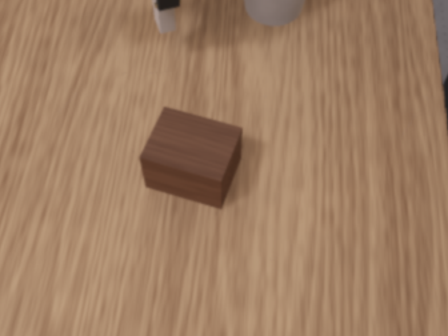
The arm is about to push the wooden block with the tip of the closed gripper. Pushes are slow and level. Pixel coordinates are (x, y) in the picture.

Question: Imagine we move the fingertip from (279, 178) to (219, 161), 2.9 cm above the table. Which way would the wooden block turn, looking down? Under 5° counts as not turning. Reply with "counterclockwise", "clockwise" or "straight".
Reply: straight
